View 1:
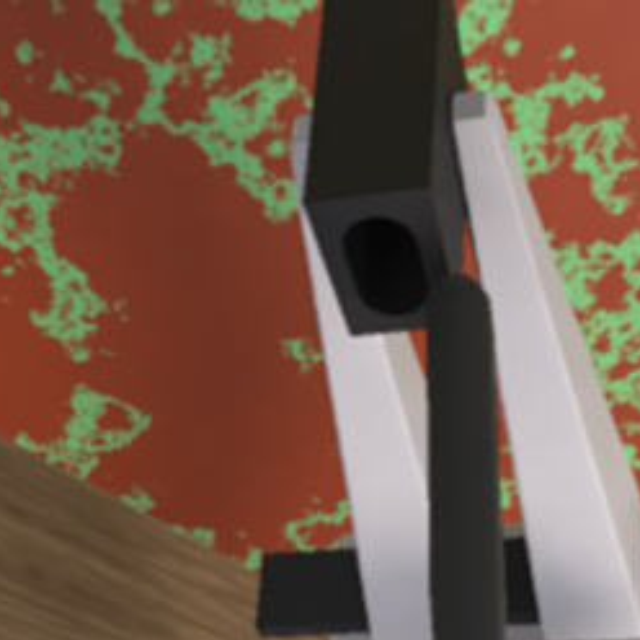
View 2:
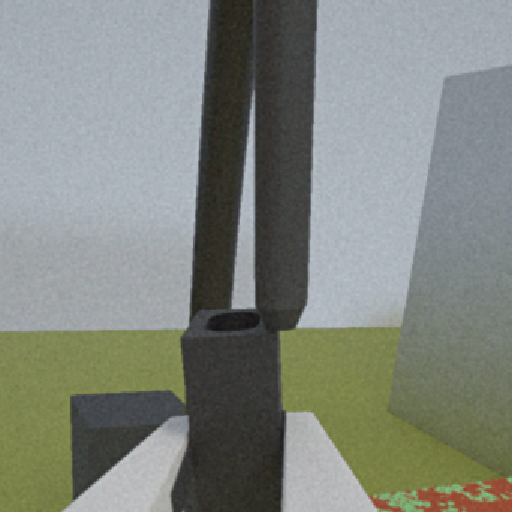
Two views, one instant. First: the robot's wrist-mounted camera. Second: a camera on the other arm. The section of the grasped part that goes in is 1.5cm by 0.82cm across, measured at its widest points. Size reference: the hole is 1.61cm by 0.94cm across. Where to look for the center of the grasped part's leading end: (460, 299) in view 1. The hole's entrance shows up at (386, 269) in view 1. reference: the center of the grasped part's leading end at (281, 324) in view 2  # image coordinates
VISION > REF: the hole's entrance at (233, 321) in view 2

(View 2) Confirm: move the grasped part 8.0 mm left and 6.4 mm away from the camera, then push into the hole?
No. Tilt the grasped part's back end 3° left, pivoting on its leading end. Turn it 3° counterclockwise, as seen from its back end. Then make that move, and slide it straight in.
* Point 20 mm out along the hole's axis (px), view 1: (377, 402)
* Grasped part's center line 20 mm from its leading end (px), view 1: (463, 432)
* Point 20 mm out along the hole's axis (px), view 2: (225, 197)
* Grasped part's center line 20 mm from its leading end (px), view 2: (283, 192)
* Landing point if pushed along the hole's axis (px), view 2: (281, 326)
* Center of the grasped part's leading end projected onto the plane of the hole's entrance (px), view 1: (460, 296)
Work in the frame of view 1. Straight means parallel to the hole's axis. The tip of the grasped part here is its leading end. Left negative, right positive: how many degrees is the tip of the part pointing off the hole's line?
-3°
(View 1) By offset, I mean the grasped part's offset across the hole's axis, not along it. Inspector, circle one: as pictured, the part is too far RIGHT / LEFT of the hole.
Right
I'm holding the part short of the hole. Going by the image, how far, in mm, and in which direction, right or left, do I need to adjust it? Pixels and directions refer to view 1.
9.5 mm, left
